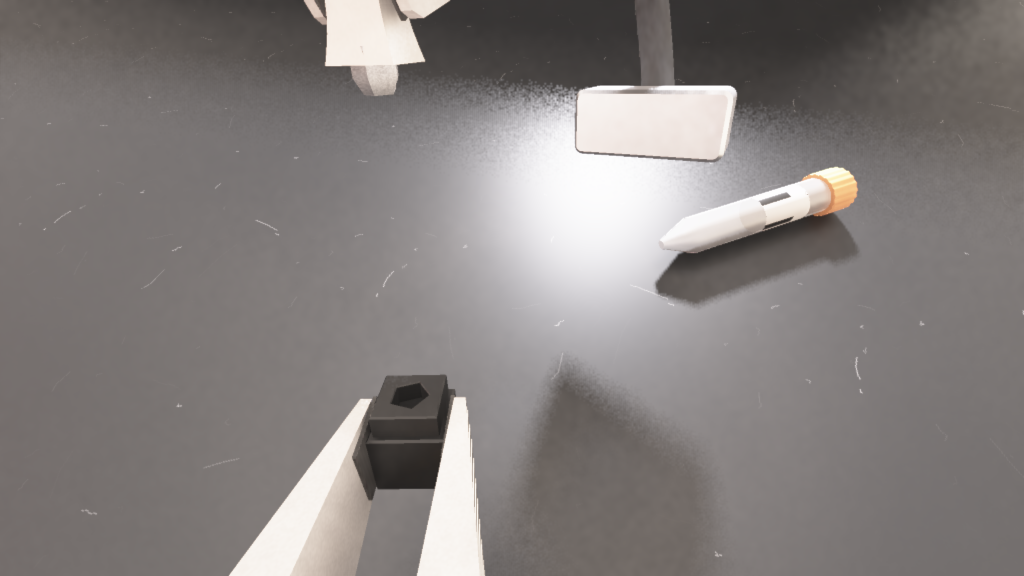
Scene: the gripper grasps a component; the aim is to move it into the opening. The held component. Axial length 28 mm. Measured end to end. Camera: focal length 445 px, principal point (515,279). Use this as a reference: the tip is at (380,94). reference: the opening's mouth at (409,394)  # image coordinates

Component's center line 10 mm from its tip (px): (370,34)
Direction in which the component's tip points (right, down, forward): [0.04, 0.87, 0.48]
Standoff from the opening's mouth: 69.9 mm
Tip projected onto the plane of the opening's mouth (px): (426,378)
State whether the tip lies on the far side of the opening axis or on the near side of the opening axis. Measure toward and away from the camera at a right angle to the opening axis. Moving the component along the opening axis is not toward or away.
Far side
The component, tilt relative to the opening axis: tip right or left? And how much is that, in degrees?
Right, 1°
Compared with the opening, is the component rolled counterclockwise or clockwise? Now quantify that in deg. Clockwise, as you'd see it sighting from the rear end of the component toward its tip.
Clockwise, 24°
